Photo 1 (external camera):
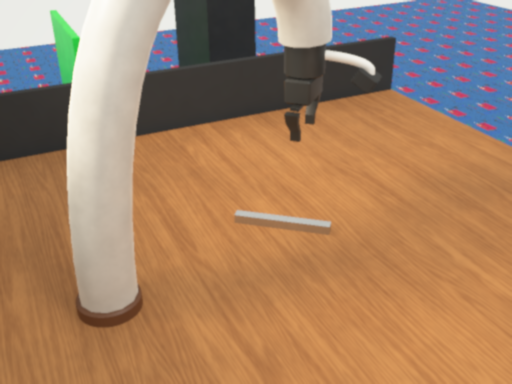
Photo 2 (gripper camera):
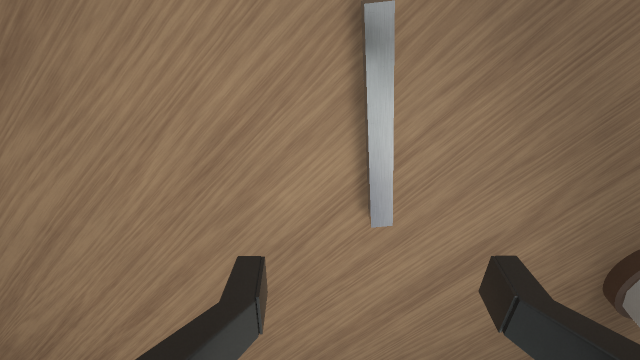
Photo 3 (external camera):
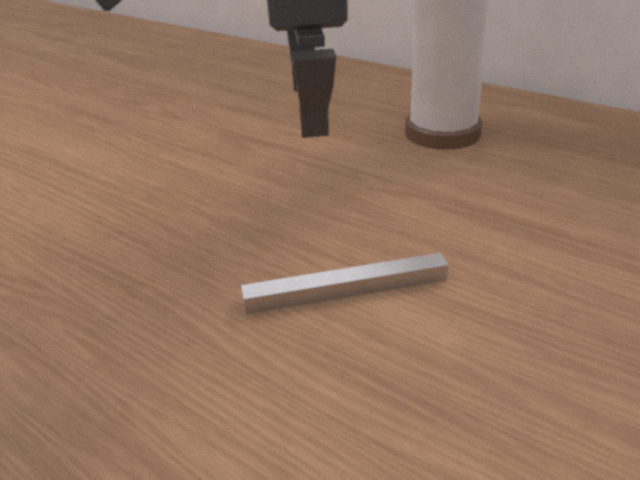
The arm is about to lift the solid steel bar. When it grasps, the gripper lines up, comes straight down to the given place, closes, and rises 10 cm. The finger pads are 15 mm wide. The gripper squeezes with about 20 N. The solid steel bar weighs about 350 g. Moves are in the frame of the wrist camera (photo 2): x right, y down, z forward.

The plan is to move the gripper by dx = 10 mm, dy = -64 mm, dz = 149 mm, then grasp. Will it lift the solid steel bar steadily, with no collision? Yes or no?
Yes
